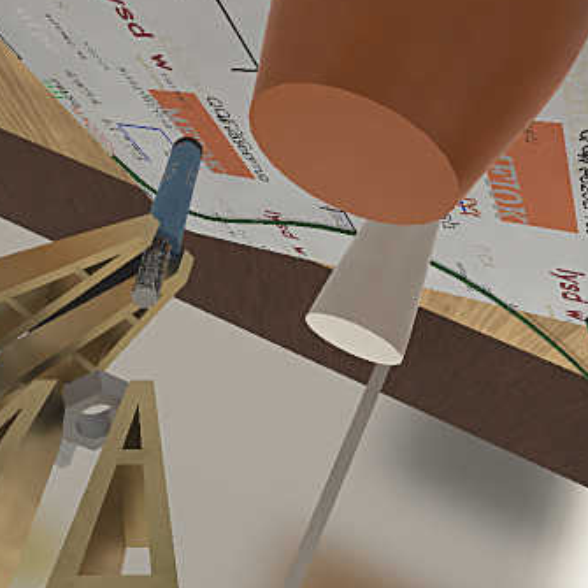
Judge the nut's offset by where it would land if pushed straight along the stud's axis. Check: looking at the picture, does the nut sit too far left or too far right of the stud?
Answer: Too far left
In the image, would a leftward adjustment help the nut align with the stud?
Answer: No
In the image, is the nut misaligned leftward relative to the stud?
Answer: Yes
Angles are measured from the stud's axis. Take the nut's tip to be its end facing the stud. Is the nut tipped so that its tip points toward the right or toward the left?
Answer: Its tip points toward the left.
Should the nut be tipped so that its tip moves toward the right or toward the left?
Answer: Its tip should move toward the right.
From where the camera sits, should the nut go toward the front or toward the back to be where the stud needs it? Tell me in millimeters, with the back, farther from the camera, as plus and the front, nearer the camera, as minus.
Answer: +15.0 mm
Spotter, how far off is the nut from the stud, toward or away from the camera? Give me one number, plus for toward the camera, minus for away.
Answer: +15.0 mm
